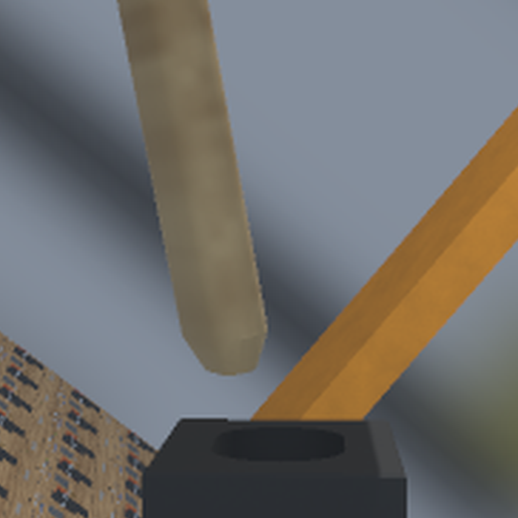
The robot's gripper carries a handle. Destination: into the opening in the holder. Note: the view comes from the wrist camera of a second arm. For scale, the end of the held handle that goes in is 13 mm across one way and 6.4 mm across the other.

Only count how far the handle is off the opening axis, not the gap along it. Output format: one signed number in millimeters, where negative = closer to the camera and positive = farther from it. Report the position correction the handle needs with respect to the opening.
3.3

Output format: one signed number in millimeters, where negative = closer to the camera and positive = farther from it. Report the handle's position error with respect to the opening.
-3.3

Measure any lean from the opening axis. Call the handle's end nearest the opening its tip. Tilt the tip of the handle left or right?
Left

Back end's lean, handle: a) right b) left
b

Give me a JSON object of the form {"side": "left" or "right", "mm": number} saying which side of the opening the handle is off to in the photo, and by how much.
{"side": "left", "mm": 5.2}

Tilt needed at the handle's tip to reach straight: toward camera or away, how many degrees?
Toward, 5°

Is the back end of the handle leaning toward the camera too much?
Yes
